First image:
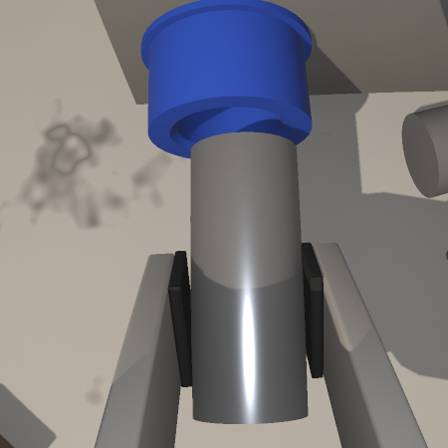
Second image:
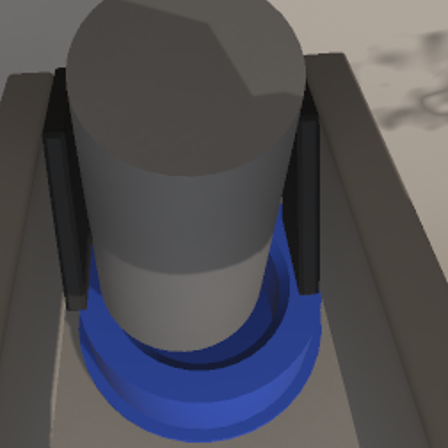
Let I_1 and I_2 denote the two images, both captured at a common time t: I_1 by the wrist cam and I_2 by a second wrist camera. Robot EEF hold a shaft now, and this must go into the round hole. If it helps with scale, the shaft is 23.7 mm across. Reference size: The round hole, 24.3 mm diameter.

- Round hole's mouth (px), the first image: (230,132)
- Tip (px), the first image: (243,151)
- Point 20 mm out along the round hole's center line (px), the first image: (234,218)
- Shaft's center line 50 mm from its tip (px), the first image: (249,381)
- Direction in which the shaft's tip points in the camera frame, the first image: [-0.03, -0.95, 0.30]
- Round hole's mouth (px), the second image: (199,284)
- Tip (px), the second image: (180,275)
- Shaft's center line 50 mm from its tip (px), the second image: (184,107)
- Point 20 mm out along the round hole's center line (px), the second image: (199,236)
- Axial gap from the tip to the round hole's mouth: 4.7 mm
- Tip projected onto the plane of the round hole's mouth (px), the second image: (181,285)
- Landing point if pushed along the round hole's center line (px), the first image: (242,132)

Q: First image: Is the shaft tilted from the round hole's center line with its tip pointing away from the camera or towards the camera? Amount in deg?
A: Towards, 1°

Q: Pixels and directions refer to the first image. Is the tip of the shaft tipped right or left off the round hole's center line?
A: Right
